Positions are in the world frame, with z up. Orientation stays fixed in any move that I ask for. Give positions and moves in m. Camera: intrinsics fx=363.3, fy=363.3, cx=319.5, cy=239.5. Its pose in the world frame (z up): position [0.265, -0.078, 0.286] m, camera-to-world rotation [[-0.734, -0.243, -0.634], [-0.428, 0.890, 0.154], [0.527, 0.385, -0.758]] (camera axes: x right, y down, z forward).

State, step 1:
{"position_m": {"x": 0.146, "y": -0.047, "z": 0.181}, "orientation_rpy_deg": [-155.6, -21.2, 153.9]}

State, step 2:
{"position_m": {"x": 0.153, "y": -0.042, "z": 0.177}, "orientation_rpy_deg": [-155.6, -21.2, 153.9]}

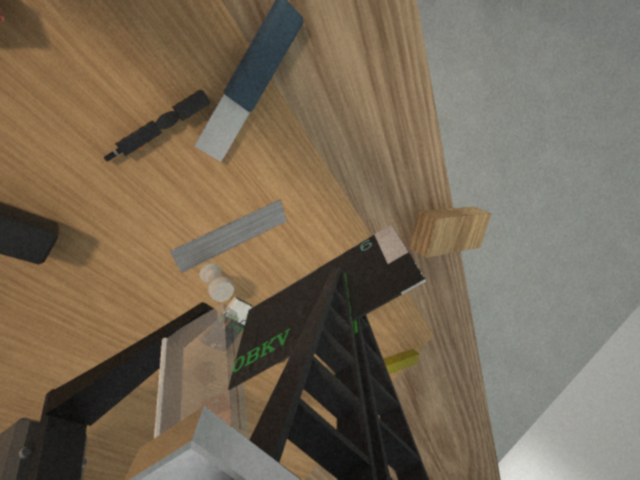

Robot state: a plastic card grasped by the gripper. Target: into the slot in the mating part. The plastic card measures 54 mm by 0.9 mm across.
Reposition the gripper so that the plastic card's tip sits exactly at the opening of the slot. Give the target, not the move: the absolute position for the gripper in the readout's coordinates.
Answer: {"x": 0.156, "y": -0.036, "z": 0.185}
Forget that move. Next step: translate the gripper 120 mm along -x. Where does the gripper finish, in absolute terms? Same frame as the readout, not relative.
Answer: {"x": 0.033, "y": -0.042, "z": 0.177}
